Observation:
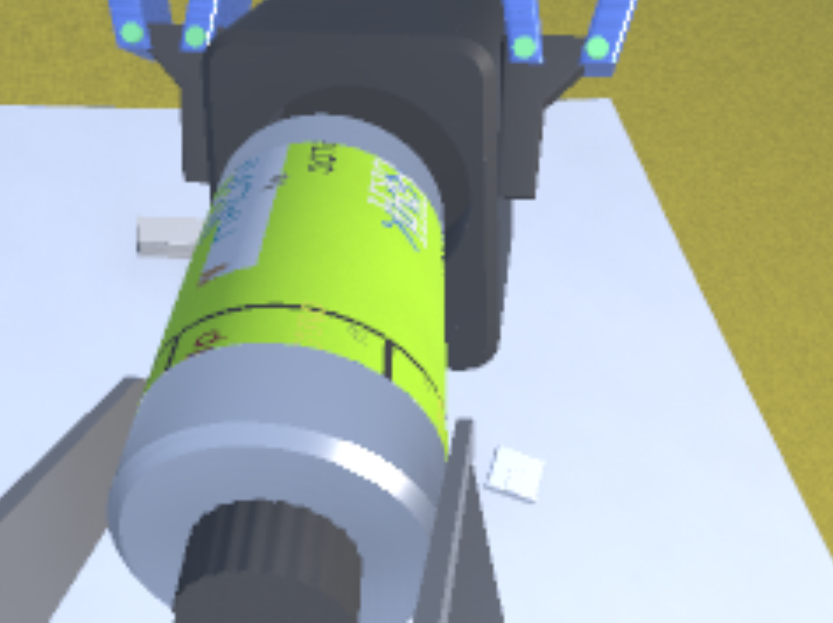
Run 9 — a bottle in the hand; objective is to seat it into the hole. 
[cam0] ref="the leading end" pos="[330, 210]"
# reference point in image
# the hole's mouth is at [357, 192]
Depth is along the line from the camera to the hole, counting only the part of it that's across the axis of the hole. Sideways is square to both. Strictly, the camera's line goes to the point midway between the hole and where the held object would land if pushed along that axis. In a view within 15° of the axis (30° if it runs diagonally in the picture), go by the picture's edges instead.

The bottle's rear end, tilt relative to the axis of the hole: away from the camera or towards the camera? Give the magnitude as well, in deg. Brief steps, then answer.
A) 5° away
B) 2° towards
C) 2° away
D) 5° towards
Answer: If it were straight, the bottle would be seen about 25° from end-on
It's seen about 30° from end-on
Its rear end leans 30 - 25 = 5° away from the camera, so its leading end points towards the camera
So: A
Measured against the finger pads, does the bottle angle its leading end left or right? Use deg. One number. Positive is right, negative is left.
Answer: -6
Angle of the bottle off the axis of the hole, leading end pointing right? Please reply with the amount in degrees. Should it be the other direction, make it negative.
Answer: -9
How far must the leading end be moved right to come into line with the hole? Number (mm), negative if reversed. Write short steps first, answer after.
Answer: Leading end at [330, 210], hole at [357, 192]
Gap along the axis ≈ 14.2 mm
Pushed straight in, it lands at [344, 185]
Its miss has a component of 15.4 px left
Scale that way ≈ 5.0 px/mm
Offset = 15.4 / 5.0 = 3.1 mm
So: 3.1
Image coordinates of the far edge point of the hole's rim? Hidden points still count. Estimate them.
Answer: [312, 279]
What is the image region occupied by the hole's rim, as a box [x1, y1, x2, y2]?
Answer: [248, 85, 469, 293]
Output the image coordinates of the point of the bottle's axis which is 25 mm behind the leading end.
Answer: [317, 282]
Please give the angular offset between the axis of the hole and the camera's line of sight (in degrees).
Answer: 24
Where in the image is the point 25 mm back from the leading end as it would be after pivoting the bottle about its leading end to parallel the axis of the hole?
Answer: [301, 264]
